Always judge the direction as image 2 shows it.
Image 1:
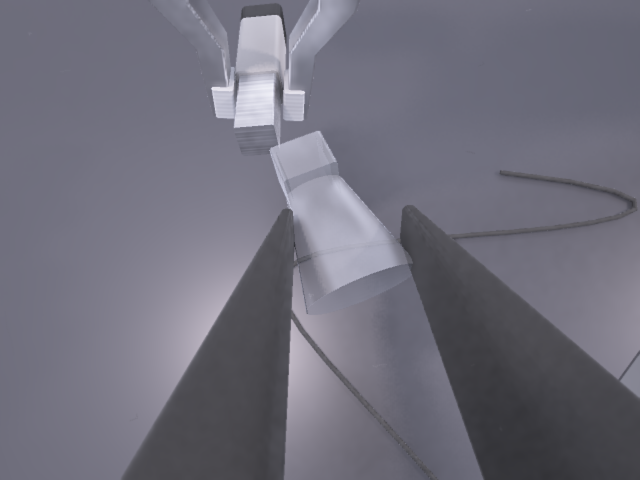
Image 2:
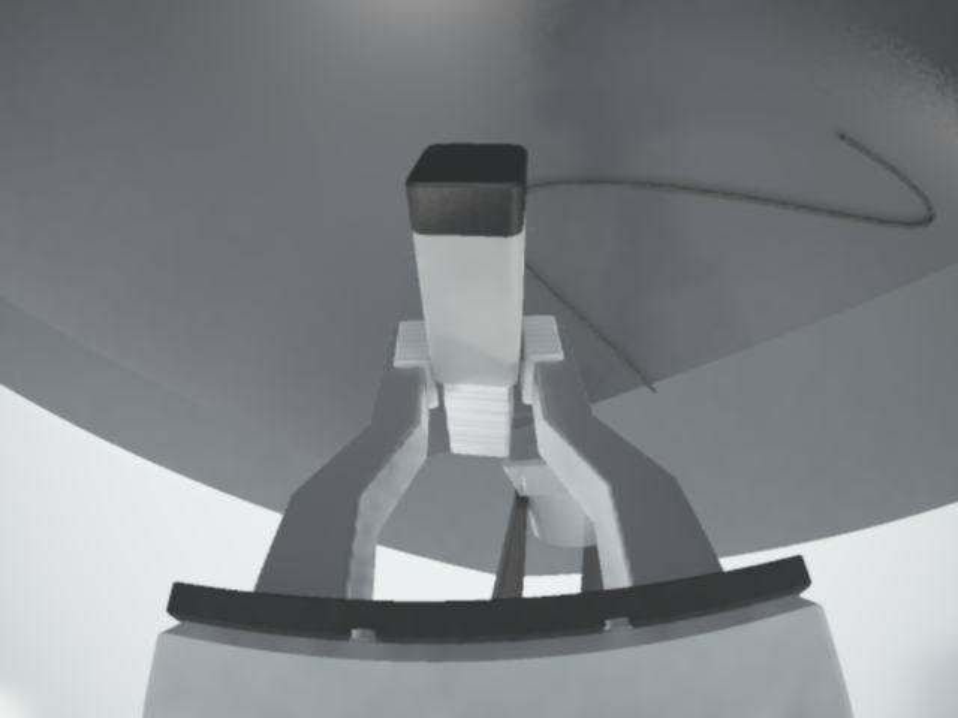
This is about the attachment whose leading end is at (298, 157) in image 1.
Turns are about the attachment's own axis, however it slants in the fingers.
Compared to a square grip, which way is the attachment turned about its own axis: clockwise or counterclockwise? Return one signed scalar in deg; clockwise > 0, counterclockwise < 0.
6.4
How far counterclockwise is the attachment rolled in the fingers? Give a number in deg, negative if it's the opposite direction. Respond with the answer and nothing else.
-6.4
